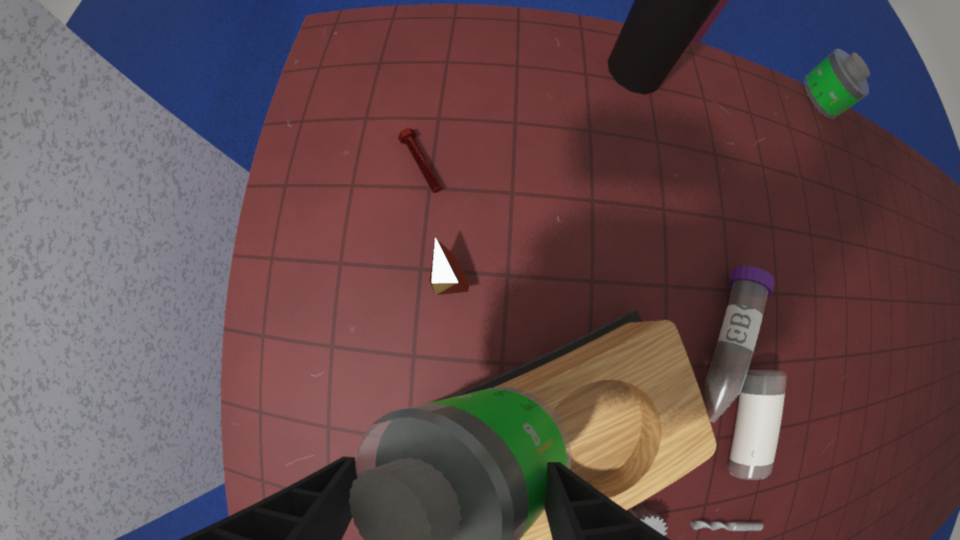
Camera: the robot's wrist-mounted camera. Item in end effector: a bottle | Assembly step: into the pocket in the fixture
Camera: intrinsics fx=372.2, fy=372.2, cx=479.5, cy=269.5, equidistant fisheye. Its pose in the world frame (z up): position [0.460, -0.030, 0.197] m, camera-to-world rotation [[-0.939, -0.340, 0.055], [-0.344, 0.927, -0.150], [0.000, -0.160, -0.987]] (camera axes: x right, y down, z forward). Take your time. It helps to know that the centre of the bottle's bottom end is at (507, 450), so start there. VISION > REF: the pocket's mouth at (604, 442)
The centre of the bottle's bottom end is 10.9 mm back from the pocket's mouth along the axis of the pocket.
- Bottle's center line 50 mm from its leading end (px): (428, 498)
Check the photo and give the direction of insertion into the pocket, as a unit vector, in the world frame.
[0.00, 0.00, -1.00]
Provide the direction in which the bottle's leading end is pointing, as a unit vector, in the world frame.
[-0.45, -0.14, -0.88]
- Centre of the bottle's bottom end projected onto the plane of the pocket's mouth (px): (505, 442)
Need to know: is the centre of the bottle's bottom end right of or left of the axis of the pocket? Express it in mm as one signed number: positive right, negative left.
-41
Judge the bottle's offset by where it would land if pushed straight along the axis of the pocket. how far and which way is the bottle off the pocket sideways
41 mm left
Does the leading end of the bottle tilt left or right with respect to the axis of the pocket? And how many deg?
Right, 28°
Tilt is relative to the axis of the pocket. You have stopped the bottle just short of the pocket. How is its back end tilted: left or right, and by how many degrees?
Left, 28°
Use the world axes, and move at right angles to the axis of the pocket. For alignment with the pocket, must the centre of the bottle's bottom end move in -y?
Yes
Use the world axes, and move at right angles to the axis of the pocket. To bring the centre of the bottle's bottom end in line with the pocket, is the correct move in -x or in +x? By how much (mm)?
-x, 39 mm
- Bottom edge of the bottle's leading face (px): (506, 504)
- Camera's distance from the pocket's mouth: 16.2 cm
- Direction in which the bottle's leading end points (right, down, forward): [0.47, 0.16, 0.87]
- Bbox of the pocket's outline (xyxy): [540, 380, 661, 499]
